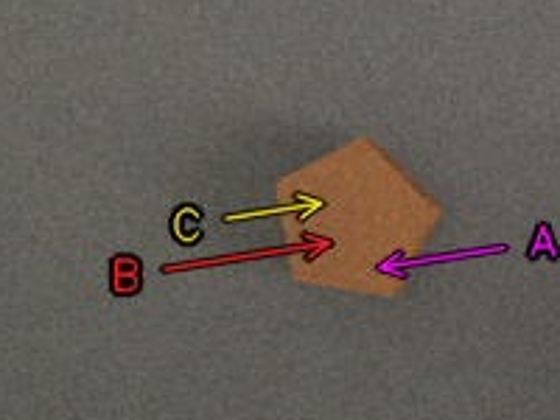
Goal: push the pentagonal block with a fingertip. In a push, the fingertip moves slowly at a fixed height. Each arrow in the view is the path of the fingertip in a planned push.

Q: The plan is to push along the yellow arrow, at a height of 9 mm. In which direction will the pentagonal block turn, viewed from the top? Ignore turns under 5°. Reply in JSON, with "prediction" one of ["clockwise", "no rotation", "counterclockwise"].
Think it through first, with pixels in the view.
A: The push goes from [225, 218] to [321, 203].
In the view, it goes mostly right.
The center of mass is at [357, 221].
The push's line passes above the center of mass.
Pushing right, above the center of mass, turns it clockwise.
Answer: {"prediction": "clockwise"}
